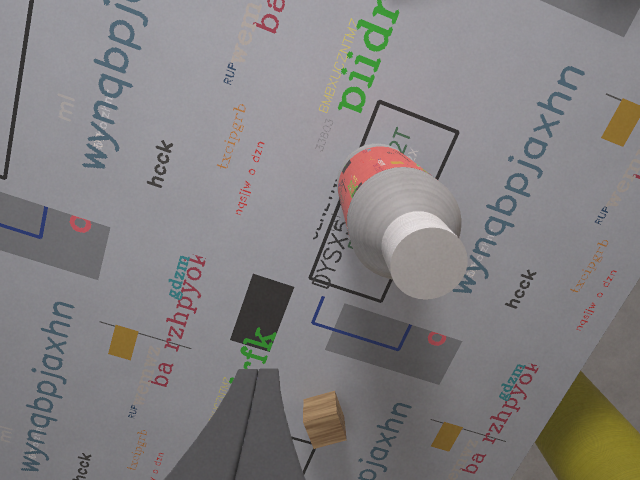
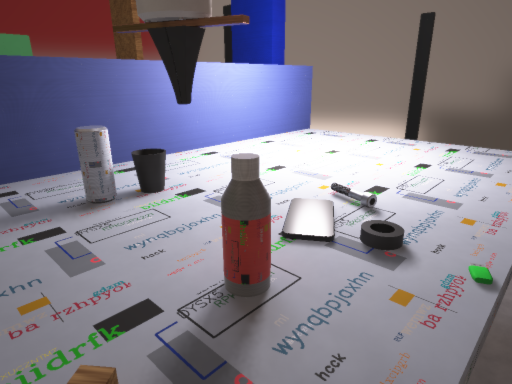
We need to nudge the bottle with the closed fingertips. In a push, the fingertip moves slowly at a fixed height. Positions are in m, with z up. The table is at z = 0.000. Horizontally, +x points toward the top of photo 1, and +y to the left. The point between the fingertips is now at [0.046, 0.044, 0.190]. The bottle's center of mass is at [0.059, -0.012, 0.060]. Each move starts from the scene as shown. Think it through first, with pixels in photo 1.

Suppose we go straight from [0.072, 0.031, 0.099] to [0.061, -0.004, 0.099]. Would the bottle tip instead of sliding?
Center of mass: [390, 206]
Path: [308, 201] to [387, 223]
The push is 0.099 m up, and the edge of the base is 0.025 m past the center of mass.
Tipping takes table friction over about 0.3, and most tables have more.
Answer: Yes.

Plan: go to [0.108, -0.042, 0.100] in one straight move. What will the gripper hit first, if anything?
Path of the gripper's tip: [259, 378] to [484, 114]
Height above the table: 0.190 m to 0.100 m
Nothing is in the way.
Answer: Nothing
